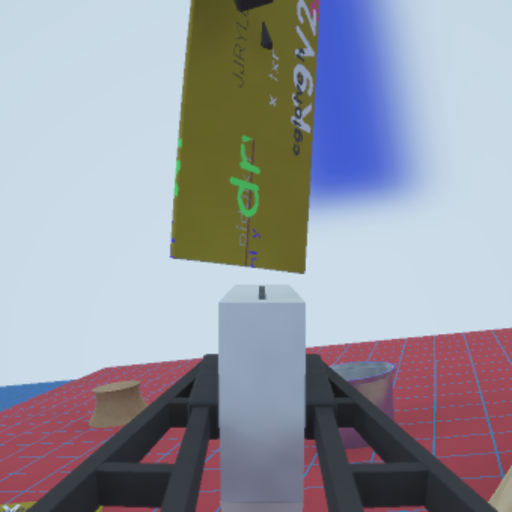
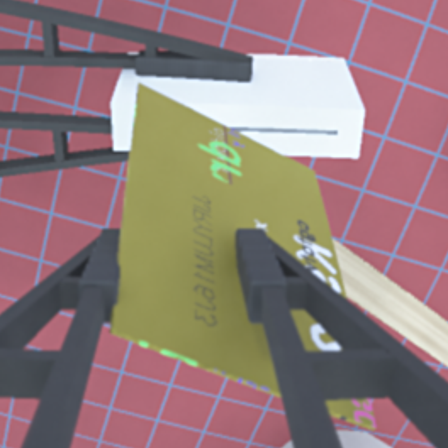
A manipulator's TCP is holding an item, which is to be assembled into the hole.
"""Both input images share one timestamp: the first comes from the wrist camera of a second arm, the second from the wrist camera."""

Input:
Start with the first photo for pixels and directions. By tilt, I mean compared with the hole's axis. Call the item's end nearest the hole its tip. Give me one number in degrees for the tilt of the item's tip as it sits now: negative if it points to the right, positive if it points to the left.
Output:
+4°
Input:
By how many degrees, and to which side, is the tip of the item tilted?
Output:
4° to the left
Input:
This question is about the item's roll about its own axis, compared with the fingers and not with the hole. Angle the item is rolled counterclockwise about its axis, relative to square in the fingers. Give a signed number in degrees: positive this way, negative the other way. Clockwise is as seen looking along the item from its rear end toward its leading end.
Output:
-30
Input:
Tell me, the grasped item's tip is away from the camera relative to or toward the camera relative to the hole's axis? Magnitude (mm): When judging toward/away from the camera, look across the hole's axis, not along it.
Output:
Toward, 2 mm
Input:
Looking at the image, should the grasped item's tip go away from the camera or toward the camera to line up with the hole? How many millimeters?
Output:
Away, 2 mm
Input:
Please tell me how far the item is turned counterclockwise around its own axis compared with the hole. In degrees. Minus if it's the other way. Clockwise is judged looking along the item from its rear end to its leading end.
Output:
-30
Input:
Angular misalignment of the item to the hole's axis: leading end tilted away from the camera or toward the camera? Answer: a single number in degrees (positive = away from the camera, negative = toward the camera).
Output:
-3
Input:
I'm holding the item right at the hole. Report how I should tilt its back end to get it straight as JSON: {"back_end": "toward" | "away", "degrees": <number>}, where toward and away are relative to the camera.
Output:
{"back_end": "toward", "degrees": 3}
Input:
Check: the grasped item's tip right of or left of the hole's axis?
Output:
Left
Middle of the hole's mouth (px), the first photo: (262, 291)
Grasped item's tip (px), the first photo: (248, 267)
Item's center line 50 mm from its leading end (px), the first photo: (262, 48)
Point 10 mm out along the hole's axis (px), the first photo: (262, 245)
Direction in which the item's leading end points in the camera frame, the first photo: [-0.06, 0.99, 0.11]
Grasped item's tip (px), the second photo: (229, 128)
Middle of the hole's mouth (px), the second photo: (237, 129)
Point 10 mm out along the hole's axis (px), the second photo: (238, 146)
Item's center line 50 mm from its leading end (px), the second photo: (243, 250)
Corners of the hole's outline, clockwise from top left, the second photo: (139, 124), (334, 130), (334, 135), (140, 129)
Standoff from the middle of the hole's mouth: 5 mm
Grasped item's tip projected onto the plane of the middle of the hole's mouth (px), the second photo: (229, 119)
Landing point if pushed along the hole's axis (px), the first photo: (248, 291)
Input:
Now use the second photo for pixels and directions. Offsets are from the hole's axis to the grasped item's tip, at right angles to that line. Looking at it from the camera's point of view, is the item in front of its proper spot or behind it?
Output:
front
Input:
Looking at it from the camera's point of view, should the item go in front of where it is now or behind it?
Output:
behind
